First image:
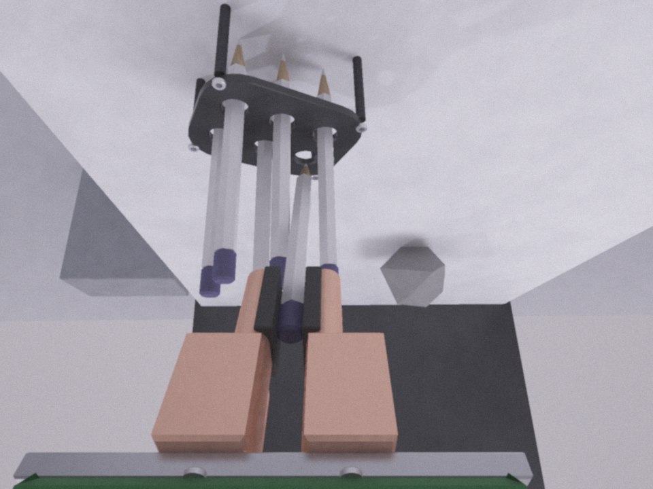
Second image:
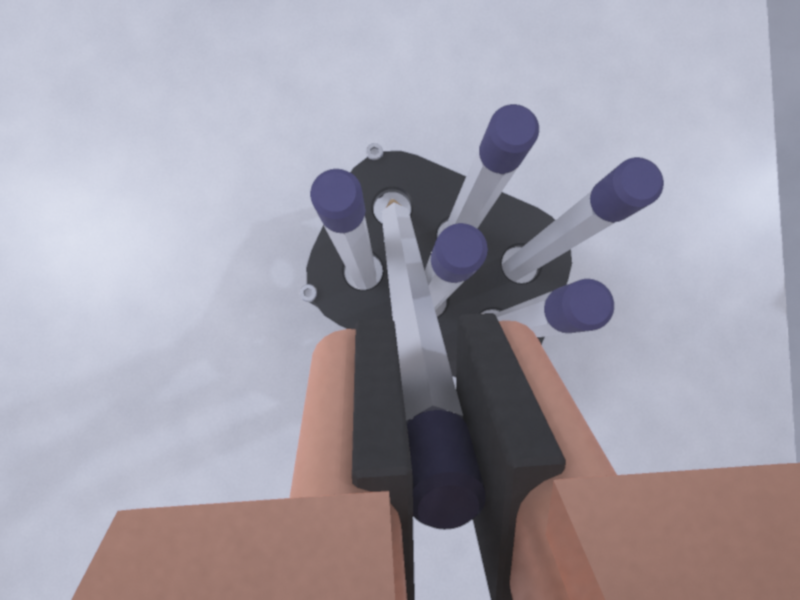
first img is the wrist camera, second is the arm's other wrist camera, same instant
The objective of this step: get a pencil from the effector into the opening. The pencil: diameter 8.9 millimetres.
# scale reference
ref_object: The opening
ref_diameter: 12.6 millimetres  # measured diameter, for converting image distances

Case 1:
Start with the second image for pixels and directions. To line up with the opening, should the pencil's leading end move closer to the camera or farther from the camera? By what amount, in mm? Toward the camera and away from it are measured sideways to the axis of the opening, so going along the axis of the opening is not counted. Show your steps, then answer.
The second image: leading end at (391, 198), opening at (392, 206)
The first image: leading end at (306, 164), opening at (305, 158)
Let g be the gap along the axis, d the offset away from the second image's camera, and s the offset to the right in the second image
s ≈ -0.1 mm
In the second image it looks 2.6 mm out along the axis: 0.28 g + 0.96 d = 2.6
In the first image it looks 3.2 mm out along the axis: 0.84 g + 0.54 d - 0.01 s = 3.2
Solving: g = 2.5 mm, d = 2.0 mm
So: closer, 2.0 mm
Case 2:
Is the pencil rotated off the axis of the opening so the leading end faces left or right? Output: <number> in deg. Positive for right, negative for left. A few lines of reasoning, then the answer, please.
Leading end at (391, 198)
50 mm back along its center line: (402, 255)
If it were straight, that would be at (391, 134)
The difference has a component of 10.4 px right
At about 4.21 px/mm, that's 10.4 / 4.21 = 2.5 mm
Its tail end leans asin(2.5 / 50) = 3° that way, so its leading end points left
So: -3
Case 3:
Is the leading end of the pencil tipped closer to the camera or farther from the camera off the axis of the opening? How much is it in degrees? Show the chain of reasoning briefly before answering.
Leading end at (391, 198)
50 mm back along its center line: (402, 255)
If it were straight, that would be at (391, 134)
The difference has a component of 110.2 px closer to the camera
At about 4.1 px/mm, that's 110.2 / 4.1 = 26.9 mm
Its tail end leans asin(26.9 / 50) = 33° that way, so its leading end points farther from the camera
So: farther, 33 degrees
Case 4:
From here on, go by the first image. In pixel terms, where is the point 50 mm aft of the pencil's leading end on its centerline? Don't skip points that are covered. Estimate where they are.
(301, 211)
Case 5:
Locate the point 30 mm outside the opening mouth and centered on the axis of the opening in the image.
(306, 206)
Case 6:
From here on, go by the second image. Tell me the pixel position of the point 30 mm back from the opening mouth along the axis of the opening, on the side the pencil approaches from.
(392, 176)
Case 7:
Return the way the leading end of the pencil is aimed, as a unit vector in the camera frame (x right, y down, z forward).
[-0.06, -0.45, 0.89]
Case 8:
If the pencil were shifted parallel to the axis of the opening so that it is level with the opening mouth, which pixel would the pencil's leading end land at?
(391, 201)
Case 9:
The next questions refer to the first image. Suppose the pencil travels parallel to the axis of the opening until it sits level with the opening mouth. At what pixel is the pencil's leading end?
(305, 160)
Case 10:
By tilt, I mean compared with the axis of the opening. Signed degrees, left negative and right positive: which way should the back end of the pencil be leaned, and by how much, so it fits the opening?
+2°
